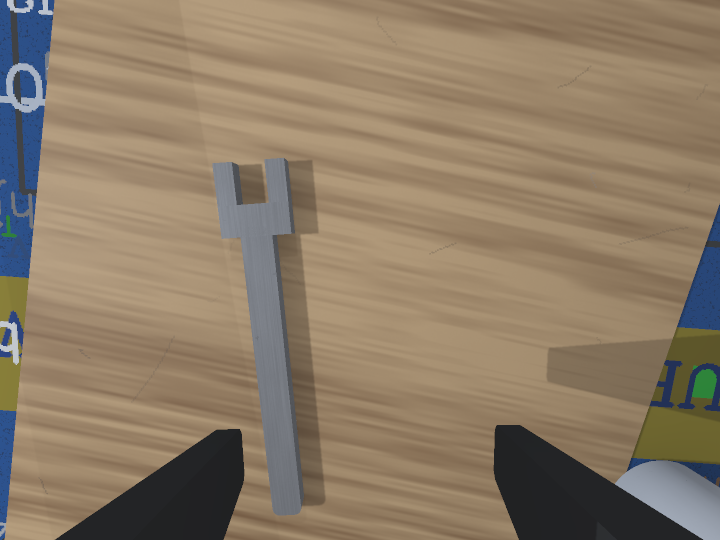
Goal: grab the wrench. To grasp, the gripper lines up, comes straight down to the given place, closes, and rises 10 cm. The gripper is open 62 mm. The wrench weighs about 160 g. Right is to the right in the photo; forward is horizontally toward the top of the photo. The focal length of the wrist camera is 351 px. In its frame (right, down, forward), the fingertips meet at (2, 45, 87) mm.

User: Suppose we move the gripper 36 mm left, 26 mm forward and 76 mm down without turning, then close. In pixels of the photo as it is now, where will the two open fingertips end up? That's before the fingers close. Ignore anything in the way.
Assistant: (218, 290) and (354, 287)

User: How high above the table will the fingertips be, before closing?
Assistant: 3 mm

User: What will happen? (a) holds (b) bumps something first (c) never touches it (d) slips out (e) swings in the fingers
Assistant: a
